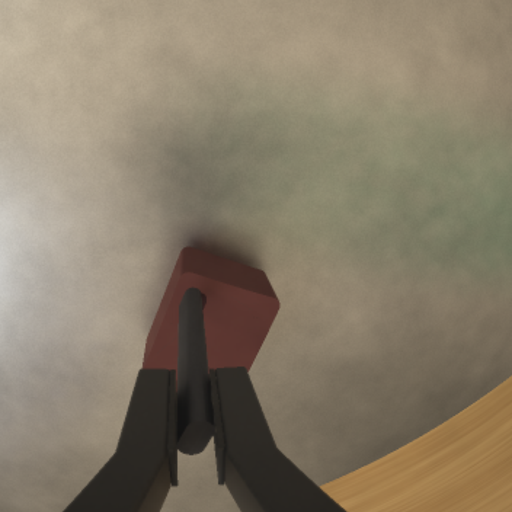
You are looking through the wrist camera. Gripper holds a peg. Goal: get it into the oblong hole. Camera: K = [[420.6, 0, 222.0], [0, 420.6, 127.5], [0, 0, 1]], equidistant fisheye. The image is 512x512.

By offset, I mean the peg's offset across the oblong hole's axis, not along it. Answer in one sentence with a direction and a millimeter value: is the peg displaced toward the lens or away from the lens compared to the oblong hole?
It is displaced 5.2 mm toward the lens.

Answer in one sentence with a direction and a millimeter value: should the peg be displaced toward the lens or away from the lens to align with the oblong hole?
It should be displaced 5.2 mm away from the lens.

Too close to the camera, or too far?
Too close.

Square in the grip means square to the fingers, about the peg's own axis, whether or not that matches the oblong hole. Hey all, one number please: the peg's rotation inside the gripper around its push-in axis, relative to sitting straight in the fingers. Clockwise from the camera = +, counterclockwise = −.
23.0°

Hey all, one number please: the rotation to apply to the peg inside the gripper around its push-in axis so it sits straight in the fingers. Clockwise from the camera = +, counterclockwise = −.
-23.0°

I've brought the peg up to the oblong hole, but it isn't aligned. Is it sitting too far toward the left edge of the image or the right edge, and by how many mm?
The left edge, 1.7 mm

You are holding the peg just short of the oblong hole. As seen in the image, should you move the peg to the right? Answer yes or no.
Yes

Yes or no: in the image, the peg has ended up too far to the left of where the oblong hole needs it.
Yes
